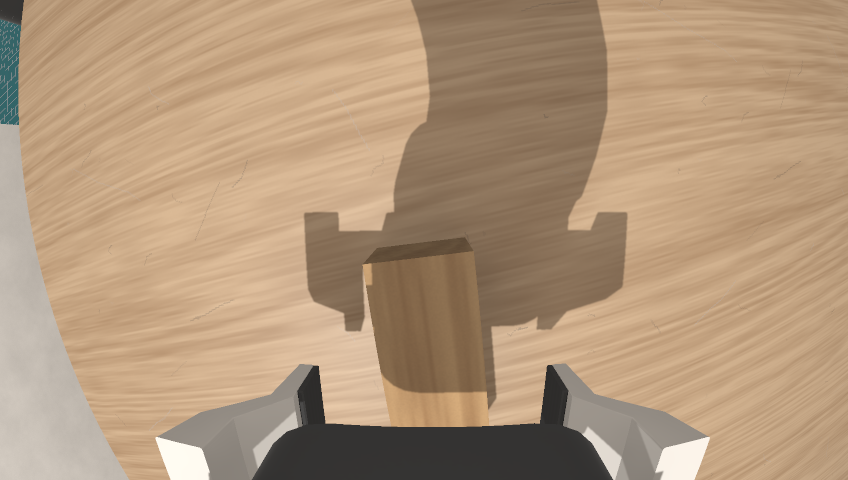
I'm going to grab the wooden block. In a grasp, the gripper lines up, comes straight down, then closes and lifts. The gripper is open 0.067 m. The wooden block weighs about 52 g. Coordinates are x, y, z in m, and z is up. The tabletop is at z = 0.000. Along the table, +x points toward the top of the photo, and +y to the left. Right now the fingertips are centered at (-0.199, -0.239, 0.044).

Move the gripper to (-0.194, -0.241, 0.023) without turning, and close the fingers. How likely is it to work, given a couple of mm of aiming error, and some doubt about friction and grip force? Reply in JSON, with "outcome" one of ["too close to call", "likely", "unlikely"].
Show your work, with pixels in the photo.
Open fingertips: (342, 355) and (534, 354)
Their height above the table: 0.023 m
Way in: clear.
The fingers overlap it by 0.009 m from their tips.
Width at the pads: 0.035 m
Once gripped, the pads press on it head-on.
Weight: about 52 g
Center of mass: (433, 357), 0.004 m horizontally from the middle of where it's gripped
The pads can hold that.
Answer: {"outcome": "likely"}

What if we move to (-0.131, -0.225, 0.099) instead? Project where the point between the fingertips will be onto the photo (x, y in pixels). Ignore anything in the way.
(318, 140)

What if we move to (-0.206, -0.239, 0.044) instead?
(432, 418)

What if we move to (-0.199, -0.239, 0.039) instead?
(432, 391)
